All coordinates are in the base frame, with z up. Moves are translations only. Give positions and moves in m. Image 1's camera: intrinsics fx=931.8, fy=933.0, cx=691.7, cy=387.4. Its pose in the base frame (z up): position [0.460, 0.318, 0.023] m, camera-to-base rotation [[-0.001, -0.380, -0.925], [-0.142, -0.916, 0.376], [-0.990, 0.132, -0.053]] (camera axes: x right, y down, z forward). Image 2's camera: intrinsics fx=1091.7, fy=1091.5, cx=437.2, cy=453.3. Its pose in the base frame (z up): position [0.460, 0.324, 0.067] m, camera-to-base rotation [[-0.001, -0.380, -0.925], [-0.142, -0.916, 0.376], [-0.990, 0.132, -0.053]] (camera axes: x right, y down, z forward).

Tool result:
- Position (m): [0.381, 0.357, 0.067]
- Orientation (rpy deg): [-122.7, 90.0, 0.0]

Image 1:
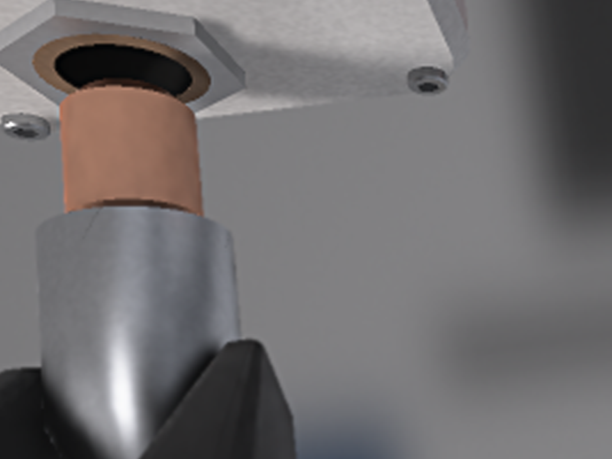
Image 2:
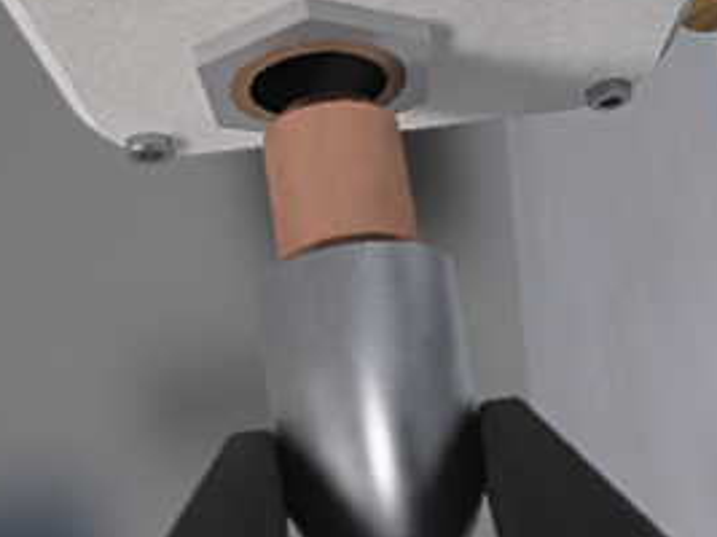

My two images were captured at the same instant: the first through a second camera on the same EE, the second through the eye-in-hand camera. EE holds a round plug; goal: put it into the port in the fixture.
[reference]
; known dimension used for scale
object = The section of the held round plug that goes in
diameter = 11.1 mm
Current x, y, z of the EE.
[0.381, 0.357, 0.067]

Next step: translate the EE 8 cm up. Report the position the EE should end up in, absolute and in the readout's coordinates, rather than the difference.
[0.381, 0.357, 0.147]

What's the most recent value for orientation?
[-122.7, 90.0, 0.0]
